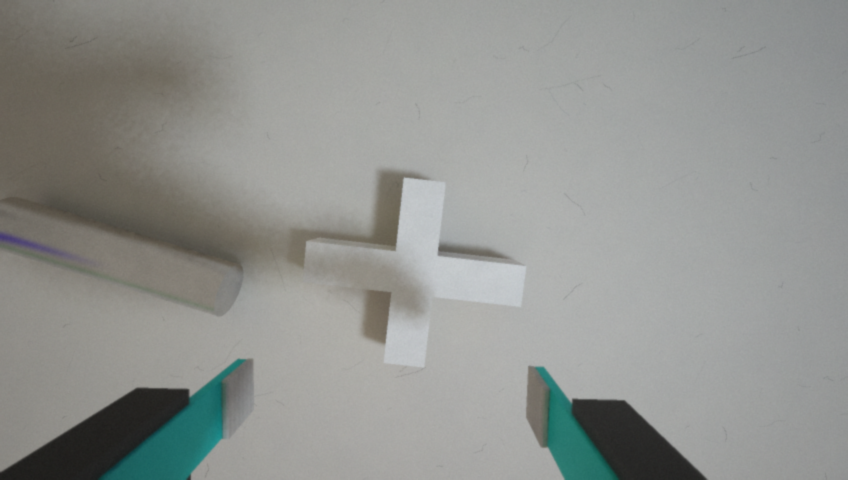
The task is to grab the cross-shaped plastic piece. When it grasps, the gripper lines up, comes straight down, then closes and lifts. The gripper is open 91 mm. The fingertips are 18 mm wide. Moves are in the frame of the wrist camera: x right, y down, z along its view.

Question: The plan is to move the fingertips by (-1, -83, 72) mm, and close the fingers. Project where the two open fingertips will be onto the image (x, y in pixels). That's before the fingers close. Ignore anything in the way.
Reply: (309, 170) and (488, 175)

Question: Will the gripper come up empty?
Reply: No.
